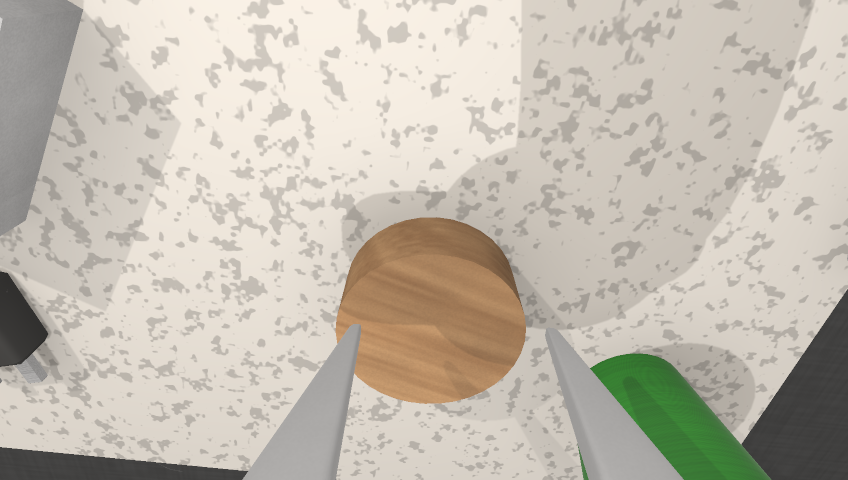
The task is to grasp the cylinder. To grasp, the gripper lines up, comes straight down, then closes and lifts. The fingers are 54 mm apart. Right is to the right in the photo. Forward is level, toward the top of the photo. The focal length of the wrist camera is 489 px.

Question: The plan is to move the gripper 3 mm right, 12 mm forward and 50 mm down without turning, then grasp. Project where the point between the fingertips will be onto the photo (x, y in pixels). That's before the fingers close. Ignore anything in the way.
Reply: (455, 219)

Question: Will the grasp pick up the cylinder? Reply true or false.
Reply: false

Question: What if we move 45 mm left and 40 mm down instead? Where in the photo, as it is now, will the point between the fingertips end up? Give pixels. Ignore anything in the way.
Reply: (323, 259)

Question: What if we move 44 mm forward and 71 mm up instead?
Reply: (492, 421)

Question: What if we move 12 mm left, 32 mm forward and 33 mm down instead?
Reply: (412, 184)

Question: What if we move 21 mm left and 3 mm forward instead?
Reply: (379, 322)
